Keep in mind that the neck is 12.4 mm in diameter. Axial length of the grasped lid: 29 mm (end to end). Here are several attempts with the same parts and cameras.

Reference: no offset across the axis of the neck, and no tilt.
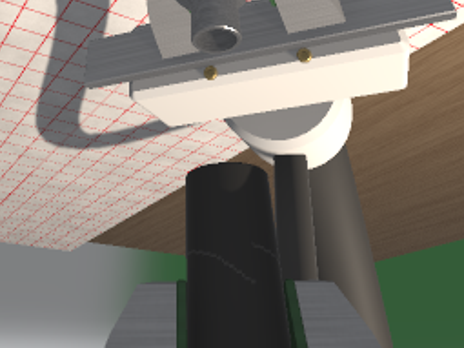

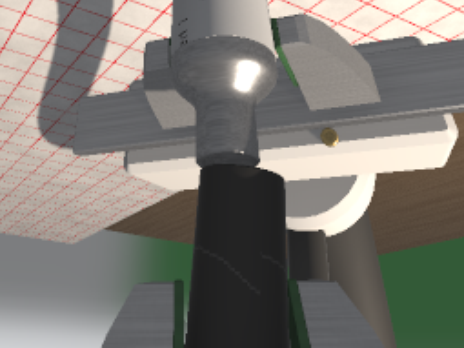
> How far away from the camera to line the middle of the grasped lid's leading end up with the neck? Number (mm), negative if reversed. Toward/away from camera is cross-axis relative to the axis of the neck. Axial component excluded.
-1
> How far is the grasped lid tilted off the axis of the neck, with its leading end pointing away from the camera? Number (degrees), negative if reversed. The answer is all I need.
-4.8
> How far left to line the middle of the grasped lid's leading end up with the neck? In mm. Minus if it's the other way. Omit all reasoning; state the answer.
3
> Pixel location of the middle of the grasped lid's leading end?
(241, 174)
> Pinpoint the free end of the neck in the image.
(227, 163)

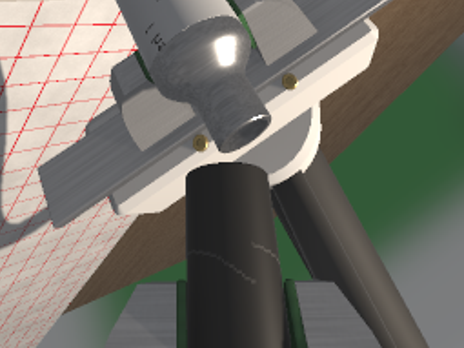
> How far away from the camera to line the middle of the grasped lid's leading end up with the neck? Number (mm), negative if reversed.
-3
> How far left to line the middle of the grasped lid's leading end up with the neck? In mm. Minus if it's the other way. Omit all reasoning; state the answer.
-7
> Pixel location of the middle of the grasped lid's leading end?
(226, 176)
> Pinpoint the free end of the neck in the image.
(246, 135)

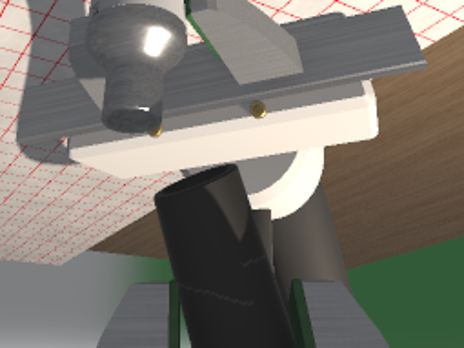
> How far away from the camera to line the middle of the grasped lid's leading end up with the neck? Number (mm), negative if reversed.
3
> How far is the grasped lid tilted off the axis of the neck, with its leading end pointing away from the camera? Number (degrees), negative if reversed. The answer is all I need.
-23.0
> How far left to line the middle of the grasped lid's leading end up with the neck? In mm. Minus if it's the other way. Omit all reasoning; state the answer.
12
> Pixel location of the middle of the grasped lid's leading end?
(195, 179)
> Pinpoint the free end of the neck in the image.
(131, 121)

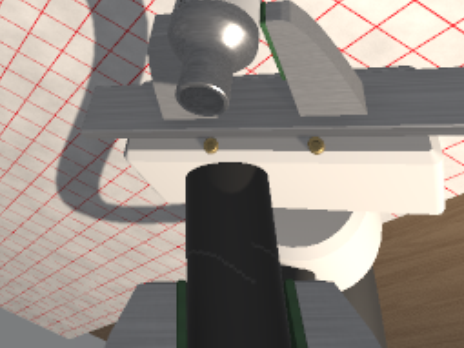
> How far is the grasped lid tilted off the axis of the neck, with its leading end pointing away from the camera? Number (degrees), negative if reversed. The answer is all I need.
-8.7
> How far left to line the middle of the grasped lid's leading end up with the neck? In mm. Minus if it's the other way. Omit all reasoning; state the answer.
7
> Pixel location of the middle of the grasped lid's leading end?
(226, 176)
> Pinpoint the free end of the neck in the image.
(201, 100)

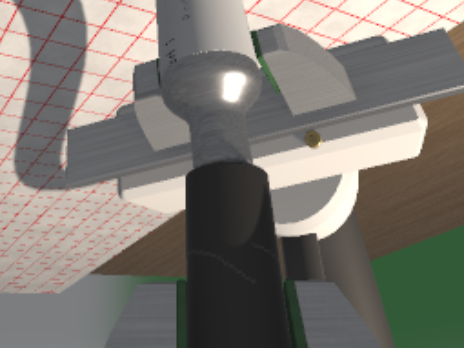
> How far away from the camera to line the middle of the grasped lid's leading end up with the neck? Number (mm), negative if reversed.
4
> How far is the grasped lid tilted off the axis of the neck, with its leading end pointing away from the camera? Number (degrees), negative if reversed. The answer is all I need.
-0.8
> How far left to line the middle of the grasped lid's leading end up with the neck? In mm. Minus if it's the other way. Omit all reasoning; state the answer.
0
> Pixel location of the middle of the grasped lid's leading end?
(226, 176)
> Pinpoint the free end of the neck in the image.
(224, 171)
